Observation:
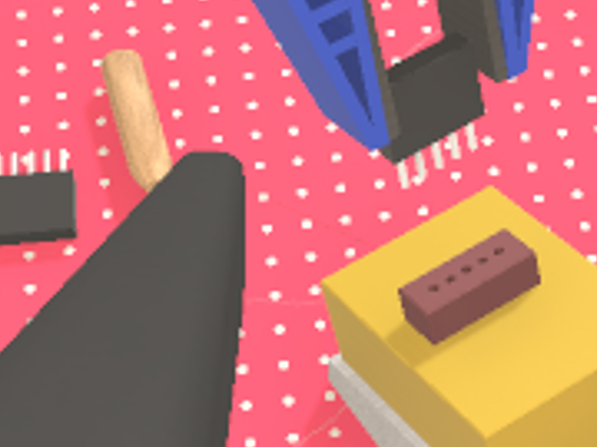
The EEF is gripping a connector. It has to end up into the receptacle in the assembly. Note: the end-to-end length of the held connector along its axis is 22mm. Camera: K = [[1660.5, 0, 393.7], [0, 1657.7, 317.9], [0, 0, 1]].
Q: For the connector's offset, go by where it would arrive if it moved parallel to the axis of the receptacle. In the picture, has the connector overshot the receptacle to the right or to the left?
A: It has overshot to the left.

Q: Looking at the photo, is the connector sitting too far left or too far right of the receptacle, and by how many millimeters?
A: Too far left, 0.9 mm

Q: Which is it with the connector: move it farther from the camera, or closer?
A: Move it closer to the camera, 2.1 mm.
